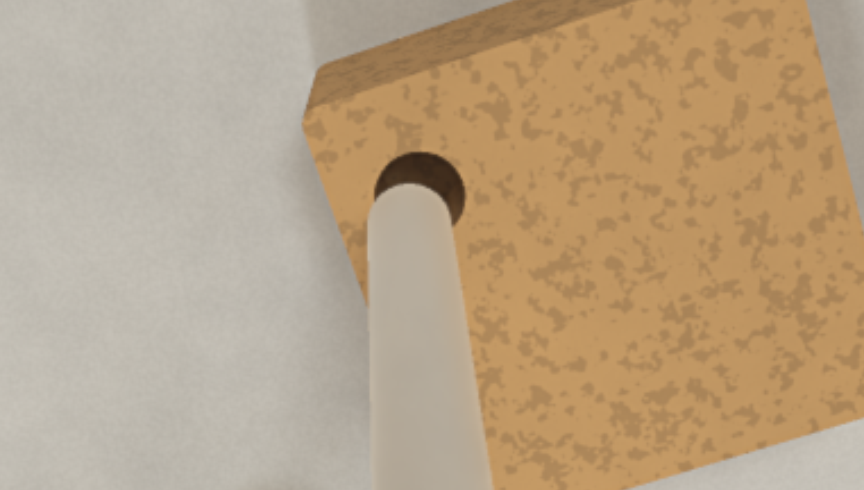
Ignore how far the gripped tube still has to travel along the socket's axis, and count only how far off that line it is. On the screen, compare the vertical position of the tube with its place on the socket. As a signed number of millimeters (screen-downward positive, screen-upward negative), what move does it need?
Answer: +1.8 mm
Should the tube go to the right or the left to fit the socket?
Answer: It should go to the right.
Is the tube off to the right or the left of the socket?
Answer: It's off to the left.
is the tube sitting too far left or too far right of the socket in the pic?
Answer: too far left
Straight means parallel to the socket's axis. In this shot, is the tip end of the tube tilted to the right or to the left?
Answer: It's tilted to the left.
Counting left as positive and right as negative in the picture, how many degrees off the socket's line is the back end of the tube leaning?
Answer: -2°
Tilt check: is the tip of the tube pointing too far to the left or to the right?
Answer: left
